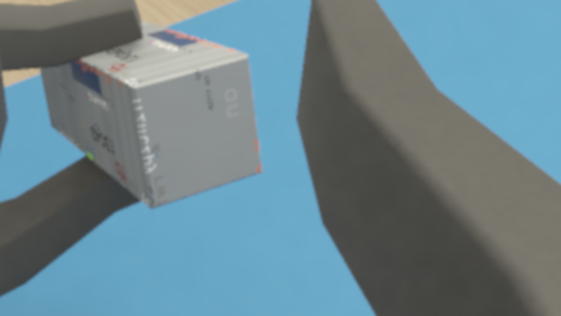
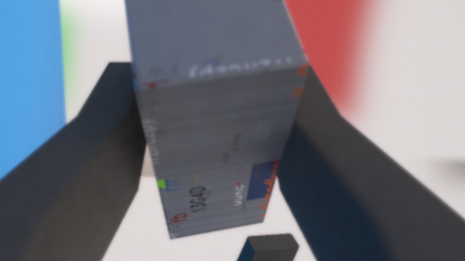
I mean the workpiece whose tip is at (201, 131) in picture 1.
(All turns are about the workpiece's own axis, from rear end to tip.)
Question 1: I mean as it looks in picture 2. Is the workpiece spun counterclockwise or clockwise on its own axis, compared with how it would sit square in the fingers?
Counterclockwise
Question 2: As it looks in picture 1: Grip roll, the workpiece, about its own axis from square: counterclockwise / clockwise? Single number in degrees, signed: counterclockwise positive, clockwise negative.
-10.6
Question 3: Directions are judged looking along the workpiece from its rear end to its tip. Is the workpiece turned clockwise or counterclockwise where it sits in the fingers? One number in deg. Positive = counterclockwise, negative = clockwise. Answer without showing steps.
10.6
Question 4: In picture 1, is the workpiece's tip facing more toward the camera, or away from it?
Toward
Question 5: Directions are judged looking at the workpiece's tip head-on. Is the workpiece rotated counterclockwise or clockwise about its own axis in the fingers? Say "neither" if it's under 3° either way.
Clockwise
